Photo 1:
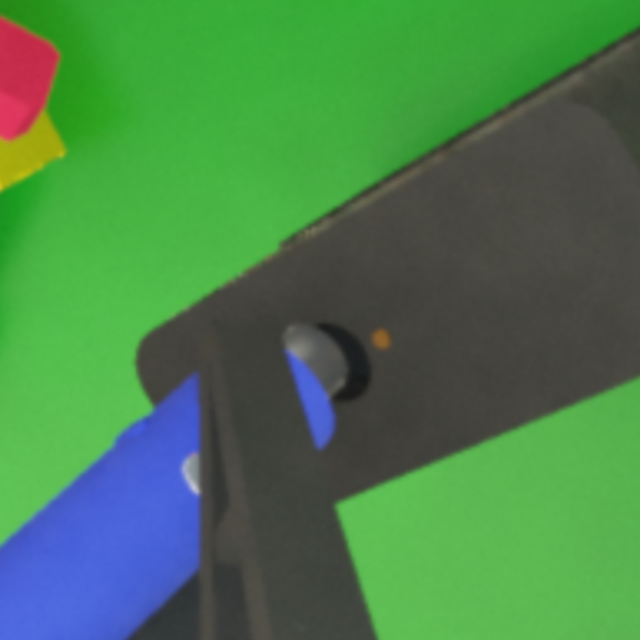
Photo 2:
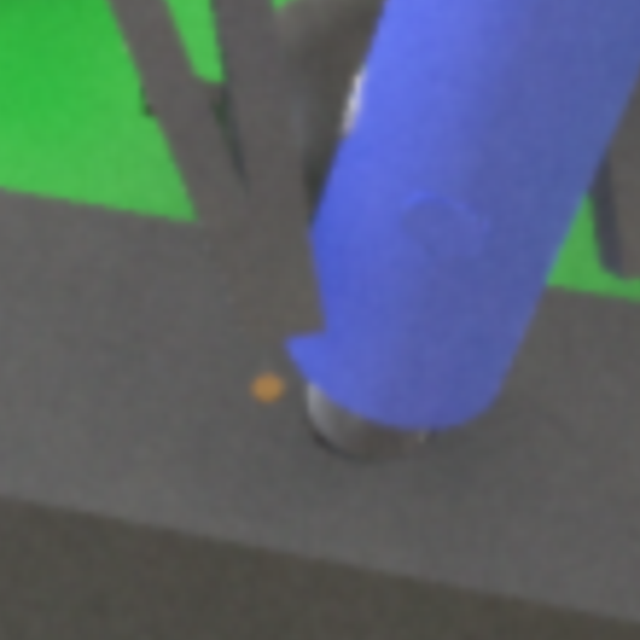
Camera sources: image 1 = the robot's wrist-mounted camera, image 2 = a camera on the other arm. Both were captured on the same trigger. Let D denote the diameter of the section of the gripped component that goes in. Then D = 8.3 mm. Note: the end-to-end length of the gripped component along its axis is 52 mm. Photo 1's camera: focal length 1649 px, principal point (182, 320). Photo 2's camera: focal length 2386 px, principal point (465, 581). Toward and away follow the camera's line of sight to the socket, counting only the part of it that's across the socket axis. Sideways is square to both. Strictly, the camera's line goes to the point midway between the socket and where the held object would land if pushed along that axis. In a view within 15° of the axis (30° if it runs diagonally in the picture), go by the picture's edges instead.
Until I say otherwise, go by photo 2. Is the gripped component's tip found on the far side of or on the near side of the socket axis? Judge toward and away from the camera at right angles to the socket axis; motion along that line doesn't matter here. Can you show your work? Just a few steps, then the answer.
Photo 2: leading end at (367, 416), socket at (373, 410)
Photo 1: leading end at (318, 354), socket at (333, 362)
Let g be the gap along the axis, d the offset away from photo 2's camera, and s the offset to the right in photo 2
s ≈ -0.4 mm
In photo 2 it looks -0.3 mm out along the axis: 0.67 g + 0.75 d = -0.3
In photo 1 it looks -1.7 mm across the axis (down is positive): 0.98 d + 0.18 s = -1.7
Solving: g = 1.4 mm, d = -1.7 mm
=> Near side

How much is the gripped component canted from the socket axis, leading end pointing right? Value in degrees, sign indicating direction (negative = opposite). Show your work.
Leading end at (367, 416)
30 mm back along its center line: (503, 64)
If it were straight, that would be at (343, 64)
The difference has a component of 160.4 px right
At about 17.49 px/mm, that's 160.4 / 17.49 = 9.2 mm
Its tail end leans asin(9.2 / 30) = 18° that way, so its leading end points left
=> -18

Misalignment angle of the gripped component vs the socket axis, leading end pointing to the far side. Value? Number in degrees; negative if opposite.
-2
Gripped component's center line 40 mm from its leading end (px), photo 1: (61, 593)
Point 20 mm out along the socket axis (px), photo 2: (358, 192)
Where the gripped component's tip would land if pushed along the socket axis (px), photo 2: (368, 429)
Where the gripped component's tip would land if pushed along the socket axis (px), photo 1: (324, 349)
